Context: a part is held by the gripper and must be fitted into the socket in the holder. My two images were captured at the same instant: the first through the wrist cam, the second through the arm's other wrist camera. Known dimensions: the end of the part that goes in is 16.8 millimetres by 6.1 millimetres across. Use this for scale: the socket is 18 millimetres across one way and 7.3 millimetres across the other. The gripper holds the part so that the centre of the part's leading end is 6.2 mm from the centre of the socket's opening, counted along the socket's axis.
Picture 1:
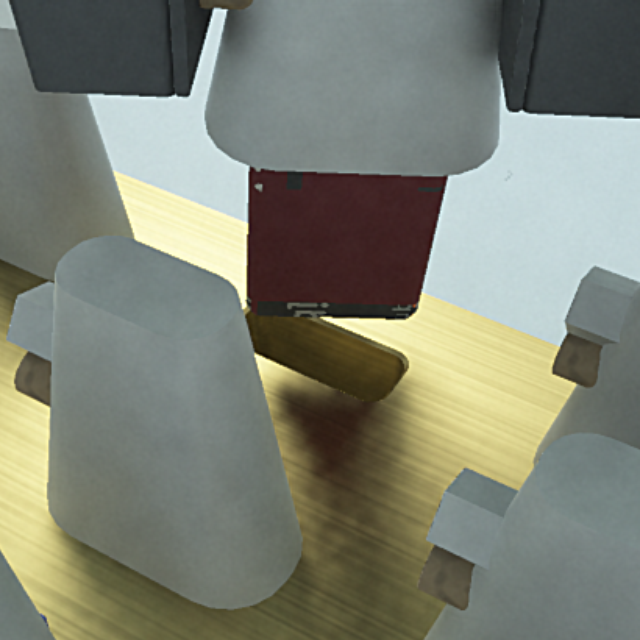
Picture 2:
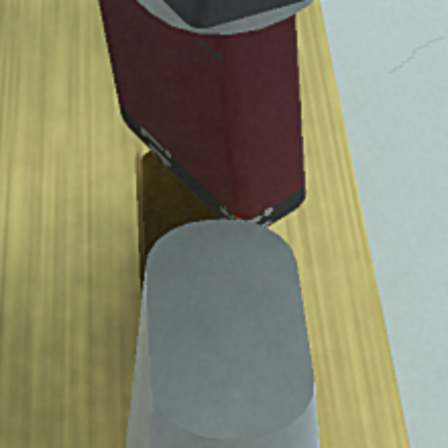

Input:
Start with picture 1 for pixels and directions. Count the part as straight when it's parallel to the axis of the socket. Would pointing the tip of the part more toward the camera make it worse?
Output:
No
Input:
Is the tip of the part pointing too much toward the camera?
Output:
No
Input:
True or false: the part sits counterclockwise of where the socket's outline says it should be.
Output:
True.
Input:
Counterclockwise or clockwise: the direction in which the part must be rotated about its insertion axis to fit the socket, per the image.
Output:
clockwise
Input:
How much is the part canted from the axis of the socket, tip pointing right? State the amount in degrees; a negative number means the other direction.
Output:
-3
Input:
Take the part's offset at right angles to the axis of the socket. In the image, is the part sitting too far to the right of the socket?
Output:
Yes
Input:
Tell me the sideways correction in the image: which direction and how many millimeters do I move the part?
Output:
Left, 1.2 mm
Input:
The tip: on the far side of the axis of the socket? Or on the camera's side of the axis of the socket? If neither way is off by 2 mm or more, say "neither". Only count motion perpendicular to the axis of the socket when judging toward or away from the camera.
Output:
neither
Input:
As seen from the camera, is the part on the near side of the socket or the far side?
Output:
far
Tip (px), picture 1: (330, 295)
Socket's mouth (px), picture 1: (316, 347)
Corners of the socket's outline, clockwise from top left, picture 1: (260, 295), (411, 358), (377, 404), (222, 336)
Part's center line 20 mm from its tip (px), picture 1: (350, 138)
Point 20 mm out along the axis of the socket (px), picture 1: (322, 184)
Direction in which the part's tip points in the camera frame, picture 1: [-0.06, 0.55, 0.83]
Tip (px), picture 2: (210, 160)
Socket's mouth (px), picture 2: (190, 217)
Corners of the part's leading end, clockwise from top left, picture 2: (120, 120), (181, 85), (308, 202), (243, 242)
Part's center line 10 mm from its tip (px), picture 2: (197, 60)
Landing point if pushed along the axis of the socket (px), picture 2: (210, 220)
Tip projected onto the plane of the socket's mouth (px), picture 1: (328, 340)
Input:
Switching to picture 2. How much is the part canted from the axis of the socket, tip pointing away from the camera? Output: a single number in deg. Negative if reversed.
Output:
6
